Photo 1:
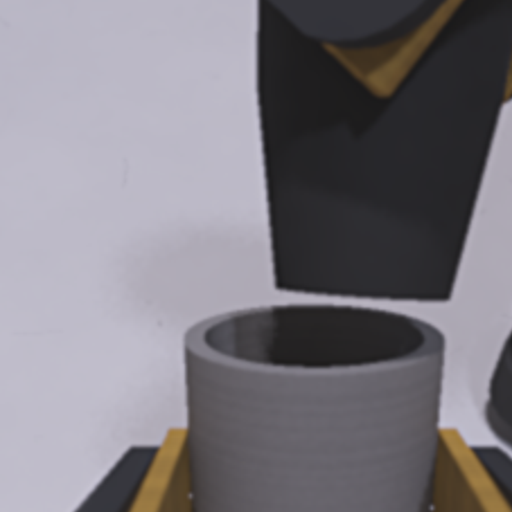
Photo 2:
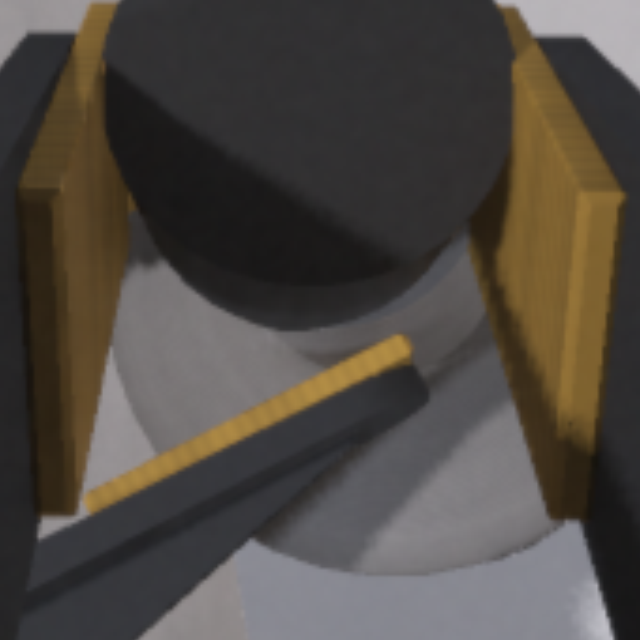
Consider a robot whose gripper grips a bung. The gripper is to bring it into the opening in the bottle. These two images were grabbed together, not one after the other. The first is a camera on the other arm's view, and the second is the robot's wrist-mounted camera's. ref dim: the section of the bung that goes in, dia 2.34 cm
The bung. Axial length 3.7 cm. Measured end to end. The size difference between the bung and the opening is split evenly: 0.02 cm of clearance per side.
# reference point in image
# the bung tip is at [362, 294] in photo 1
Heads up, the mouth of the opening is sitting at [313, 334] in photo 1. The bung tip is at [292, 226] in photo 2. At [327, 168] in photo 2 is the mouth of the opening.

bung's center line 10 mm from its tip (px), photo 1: [370, 189]
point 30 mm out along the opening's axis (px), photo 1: [318, 22]
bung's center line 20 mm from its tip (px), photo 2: [300, 160]
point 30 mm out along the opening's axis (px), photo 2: [269, 60]
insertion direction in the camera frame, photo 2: [0.18, 0.25, 0.95]
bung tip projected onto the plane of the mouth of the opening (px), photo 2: [302, 240]
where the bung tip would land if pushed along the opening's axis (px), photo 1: [360, 347]
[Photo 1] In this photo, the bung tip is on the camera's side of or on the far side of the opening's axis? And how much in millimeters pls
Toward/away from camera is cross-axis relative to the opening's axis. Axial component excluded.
5 mm to the camera's side
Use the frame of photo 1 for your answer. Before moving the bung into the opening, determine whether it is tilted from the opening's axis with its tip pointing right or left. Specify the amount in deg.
3 degrees left
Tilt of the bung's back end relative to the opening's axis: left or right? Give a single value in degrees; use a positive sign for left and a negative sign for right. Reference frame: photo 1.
-3
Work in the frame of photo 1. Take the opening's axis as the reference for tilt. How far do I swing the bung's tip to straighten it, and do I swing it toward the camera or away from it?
10°, away from the camera
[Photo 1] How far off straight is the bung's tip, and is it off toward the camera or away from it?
10°, toward the camera
